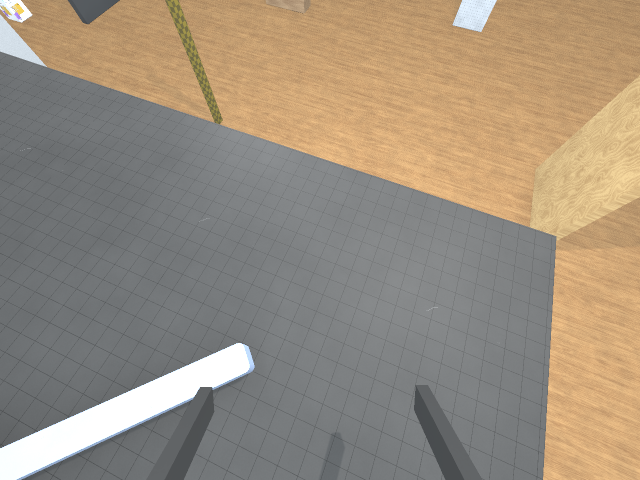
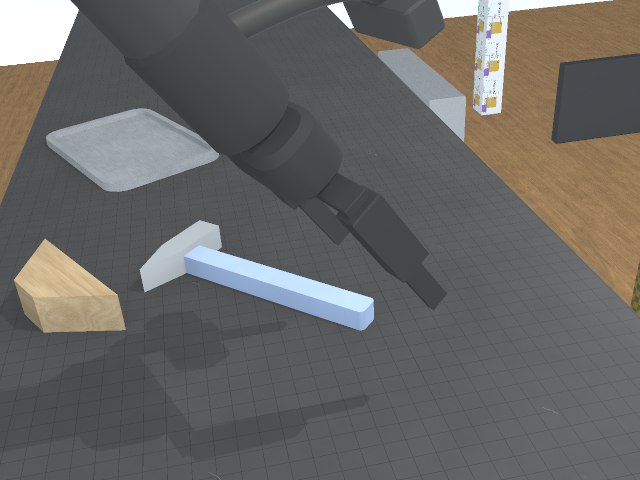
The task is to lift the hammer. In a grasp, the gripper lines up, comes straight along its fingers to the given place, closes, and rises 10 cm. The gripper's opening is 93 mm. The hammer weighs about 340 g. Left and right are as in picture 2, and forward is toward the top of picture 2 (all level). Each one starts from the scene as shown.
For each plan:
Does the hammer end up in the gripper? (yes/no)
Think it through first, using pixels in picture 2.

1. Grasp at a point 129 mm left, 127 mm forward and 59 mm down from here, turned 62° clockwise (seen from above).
Open fingertips: [191, 280] and [253, 228]
Their height above the table: 26 mm
Way in: clear.
Between the pads: nothing. They close 6 mm short of it.
Answer: no

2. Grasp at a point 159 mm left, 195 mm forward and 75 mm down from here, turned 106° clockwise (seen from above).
Open fingertips: [153, 241] and [250, 221]
Their height above the table: 10 mm
Way in: clear.
The fingers overlap it by 6 mm from their tips.
They only catch its edge, so the first finger pushes it aside.
Answer: no
